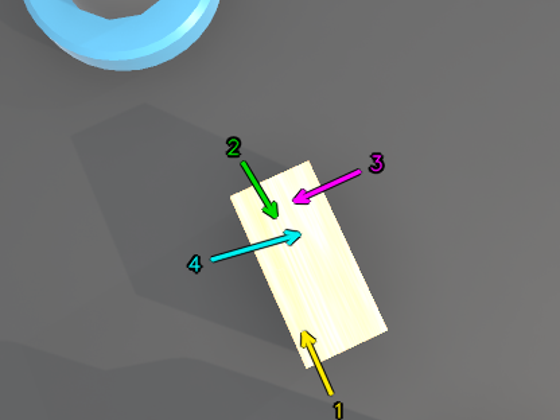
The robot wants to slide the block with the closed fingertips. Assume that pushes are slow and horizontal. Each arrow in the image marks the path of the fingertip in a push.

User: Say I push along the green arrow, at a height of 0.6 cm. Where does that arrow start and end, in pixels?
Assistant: From (243, 163) to (274, 215)

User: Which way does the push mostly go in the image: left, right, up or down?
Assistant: down

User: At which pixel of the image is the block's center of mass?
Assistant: (307, 263)

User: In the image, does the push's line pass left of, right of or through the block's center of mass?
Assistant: Through it

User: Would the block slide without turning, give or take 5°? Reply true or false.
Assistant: true
